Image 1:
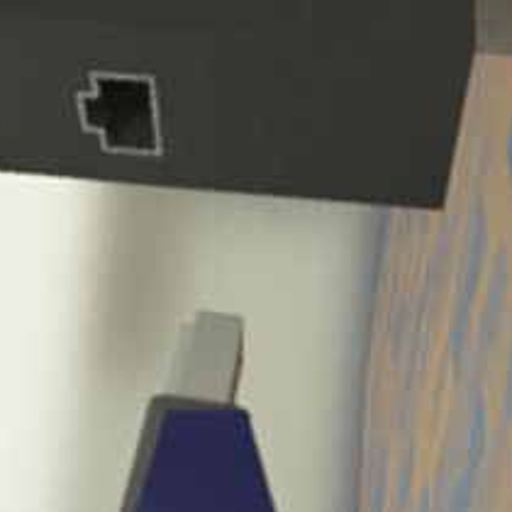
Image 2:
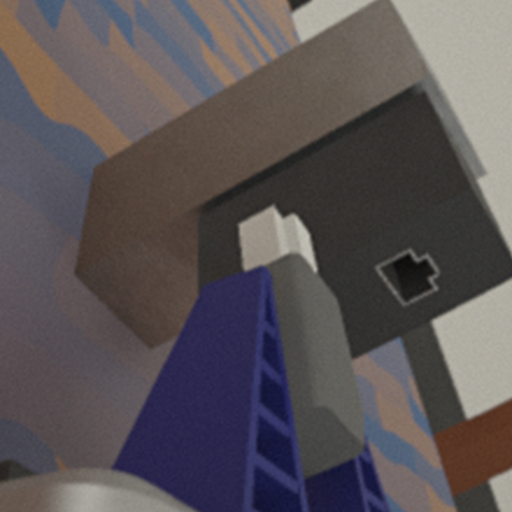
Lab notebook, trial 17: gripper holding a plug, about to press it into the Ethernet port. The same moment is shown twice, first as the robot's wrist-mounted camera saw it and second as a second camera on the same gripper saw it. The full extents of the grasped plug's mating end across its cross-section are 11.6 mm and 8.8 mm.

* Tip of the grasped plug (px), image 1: (221, 336)
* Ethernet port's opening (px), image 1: (127, 115)
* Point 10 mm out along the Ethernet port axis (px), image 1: (109, 169)
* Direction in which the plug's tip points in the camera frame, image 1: [0.18, -0.73, 0.66]
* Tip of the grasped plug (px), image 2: (273, 237)
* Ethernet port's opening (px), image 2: (407, 278)
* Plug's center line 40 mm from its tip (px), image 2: (302, 415)
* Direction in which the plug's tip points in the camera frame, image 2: [-0.10, -0.48, 0.87]
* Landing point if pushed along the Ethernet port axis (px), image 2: (269, 203)
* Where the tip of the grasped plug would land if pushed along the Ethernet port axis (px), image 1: (231, 282)
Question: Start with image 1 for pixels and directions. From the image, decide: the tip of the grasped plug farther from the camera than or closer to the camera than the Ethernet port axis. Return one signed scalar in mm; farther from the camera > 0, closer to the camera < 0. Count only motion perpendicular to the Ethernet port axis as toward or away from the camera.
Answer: 28
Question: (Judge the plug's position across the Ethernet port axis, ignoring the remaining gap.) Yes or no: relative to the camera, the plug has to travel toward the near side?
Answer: Yes
